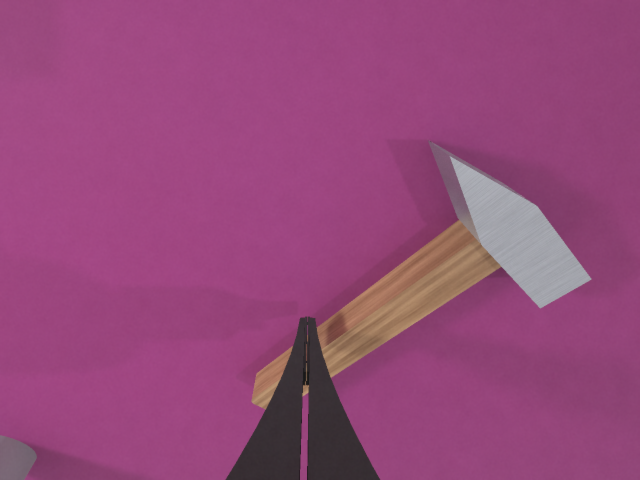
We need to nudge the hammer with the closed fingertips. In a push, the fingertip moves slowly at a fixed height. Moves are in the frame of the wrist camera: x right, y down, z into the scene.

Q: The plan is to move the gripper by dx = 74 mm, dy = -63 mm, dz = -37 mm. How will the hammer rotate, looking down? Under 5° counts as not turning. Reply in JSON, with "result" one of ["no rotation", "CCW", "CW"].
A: {"result": "CW"}

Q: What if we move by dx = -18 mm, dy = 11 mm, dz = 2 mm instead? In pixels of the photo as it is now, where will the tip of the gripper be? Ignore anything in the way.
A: (270, 345)
